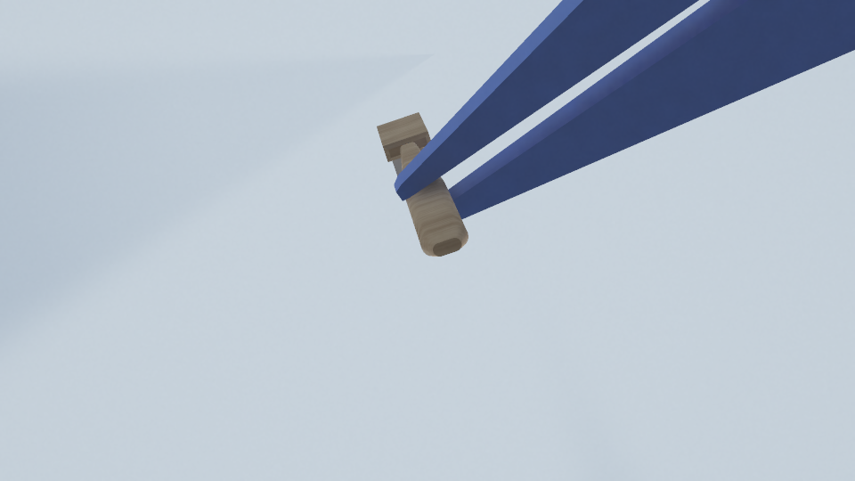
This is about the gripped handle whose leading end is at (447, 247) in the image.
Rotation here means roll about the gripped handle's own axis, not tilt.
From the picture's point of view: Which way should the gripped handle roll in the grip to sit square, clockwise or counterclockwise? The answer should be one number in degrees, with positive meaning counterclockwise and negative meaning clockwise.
17
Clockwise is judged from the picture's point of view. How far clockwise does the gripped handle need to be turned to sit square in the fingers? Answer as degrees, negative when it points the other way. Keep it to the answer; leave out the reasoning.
-17
